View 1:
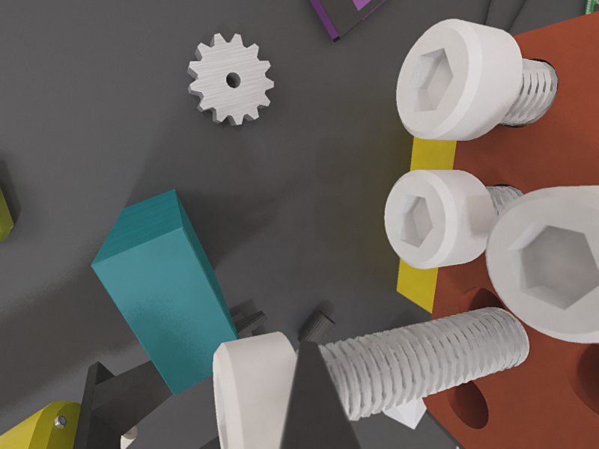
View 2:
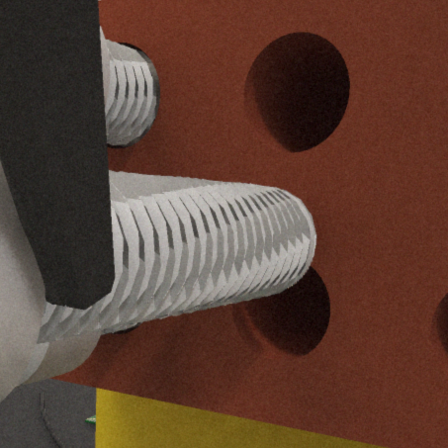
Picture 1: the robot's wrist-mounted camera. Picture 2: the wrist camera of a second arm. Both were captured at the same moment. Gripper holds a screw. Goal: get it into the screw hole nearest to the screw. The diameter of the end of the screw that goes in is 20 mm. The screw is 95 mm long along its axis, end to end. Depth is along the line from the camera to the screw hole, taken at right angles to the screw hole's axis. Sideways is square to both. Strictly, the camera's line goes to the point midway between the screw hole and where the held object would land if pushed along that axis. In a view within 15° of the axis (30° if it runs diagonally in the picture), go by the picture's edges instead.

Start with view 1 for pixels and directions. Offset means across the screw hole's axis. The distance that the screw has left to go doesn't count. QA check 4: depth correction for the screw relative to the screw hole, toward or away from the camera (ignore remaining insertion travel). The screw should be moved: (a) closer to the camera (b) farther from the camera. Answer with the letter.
b

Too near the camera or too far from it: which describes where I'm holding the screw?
Too near the camera.

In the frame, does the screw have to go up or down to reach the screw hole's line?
It has to go up in the frame.
